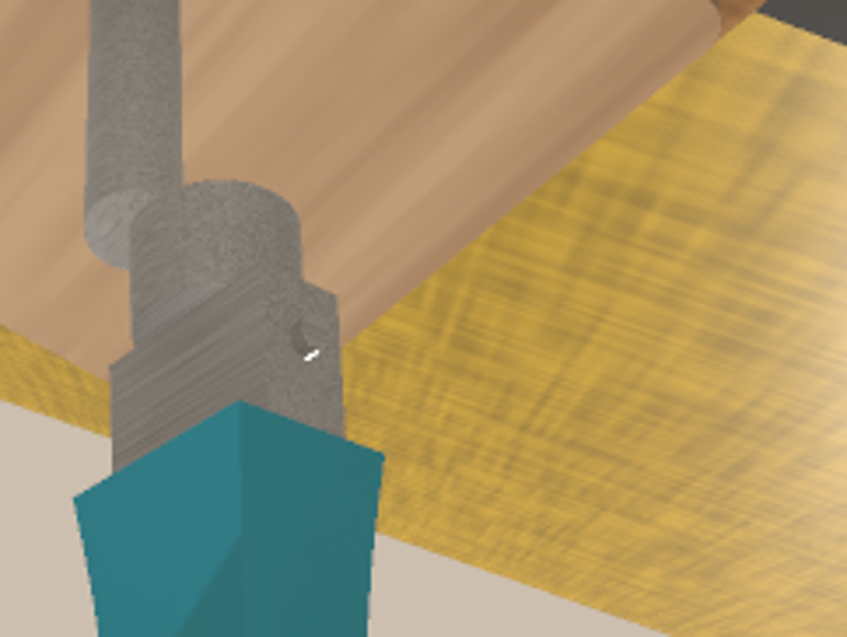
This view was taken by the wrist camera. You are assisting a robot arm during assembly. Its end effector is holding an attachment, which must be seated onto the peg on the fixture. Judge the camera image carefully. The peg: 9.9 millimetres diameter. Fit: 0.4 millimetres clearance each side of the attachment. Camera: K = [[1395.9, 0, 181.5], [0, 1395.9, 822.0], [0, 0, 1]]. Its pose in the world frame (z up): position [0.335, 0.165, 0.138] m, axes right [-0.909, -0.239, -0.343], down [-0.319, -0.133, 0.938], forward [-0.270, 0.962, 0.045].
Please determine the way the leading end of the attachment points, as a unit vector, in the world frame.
[0.30, 0.31, -0.90]
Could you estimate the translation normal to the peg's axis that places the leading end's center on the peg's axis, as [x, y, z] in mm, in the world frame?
[4.7, 6.7, 5.3]
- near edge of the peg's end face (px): x=132, y=222
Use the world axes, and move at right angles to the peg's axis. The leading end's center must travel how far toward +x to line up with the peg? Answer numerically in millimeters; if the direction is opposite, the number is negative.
4.7
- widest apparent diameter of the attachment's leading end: 172 px
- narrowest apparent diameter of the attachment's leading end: 102 px
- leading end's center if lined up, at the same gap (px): x=133, y=283
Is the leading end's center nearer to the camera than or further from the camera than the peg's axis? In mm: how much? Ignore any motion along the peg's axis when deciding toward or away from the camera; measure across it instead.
nearer, 6.0 mm
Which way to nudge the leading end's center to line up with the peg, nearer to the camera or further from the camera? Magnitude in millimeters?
further, 6.0 mm
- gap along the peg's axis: 4.9 mm
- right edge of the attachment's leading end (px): x=300, y=229
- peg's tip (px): x=133, y=246
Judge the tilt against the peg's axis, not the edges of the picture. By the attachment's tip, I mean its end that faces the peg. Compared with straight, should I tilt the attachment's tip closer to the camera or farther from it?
Farther from the camera.
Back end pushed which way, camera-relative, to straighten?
Toward the camera.
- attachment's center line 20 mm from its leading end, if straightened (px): x=219, y=400
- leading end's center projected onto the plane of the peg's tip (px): x=213, y=194
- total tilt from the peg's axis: 15°
